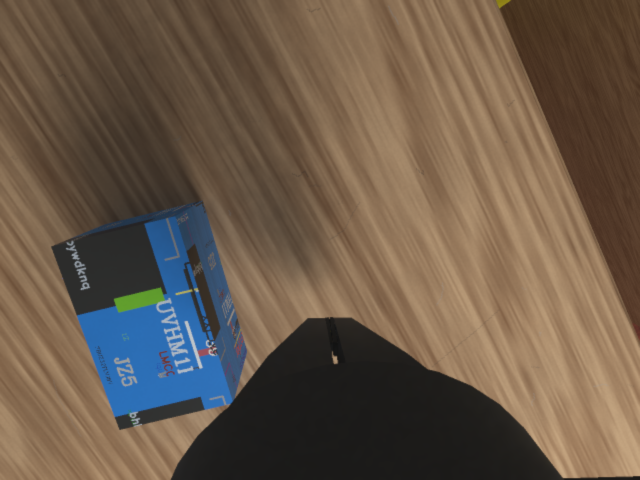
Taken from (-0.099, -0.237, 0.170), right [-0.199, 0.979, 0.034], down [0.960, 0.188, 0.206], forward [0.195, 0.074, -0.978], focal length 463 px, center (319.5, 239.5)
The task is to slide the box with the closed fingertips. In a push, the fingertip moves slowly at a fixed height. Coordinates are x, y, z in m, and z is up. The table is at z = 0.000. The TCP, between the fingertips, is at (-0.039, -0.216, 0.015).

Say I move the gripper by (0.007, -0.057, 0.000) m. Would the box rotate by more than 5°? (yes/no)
yes
